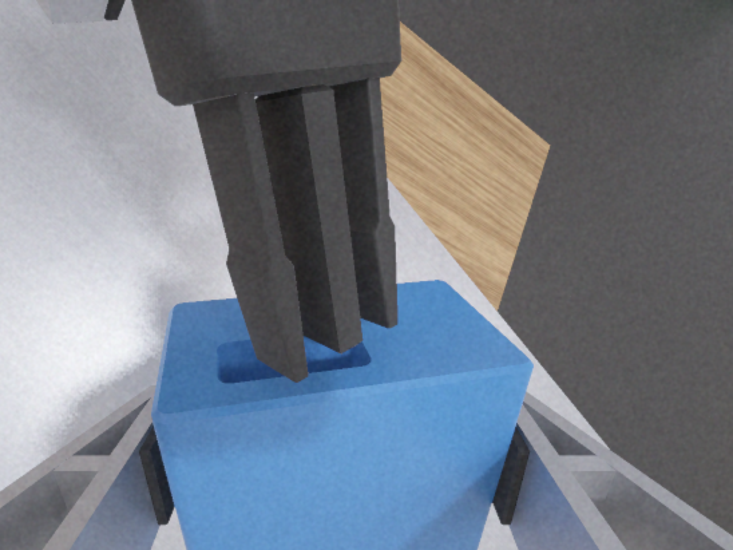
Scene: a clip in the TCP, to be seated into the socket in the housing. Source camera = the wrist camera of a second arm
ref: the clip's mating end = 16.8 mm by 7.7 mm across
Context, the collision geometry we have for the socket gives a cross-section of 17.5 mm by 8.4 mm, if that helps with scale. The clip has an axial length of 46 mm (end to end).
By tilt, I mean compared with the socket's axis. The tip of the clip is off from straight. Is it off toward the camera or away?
toward
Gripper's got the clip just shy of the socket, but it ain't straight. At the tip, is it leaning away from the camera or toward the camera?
Toward
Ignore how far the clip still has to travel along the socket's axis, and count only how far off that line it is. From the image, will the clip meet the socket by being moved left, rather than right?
Yes
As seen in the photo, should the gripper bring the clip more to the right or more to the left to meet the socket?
It should bring it more to the left.
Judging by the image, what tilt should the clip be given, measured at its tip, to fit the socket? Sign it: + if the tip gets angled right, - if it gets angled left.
-8.4°
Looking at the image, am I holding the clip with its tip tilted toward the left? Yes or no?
No
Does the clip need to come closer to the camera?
No.
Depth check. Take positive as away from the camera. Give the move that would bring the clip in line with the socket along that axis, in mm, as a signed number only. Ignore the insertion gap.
+1.1
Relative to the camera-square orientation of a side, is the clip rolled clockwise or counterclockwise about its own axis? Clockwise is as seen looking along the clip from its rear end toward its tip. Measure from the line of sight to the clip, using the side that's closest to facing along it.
counterclockwise
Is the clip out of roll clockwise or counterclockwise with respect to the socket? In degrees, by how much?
27.5 deg counterclockwise
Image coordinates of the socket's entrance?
[293, 353]
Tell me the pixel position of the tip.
[329, 340]
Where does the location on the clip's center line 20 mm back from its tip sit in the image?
[299, 154]
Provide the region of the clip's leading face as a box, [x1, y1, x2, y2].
[255, 307, 399, 383]
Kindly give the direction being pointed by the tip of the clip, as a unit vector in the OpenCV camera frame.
[0.13, 0.88, 0.46]
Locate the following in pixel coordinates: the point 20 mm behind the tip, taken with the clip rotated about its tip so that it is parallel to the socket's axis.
[331, 154]
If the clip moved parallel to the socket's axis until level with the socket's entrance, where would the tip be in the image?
[329, 358]
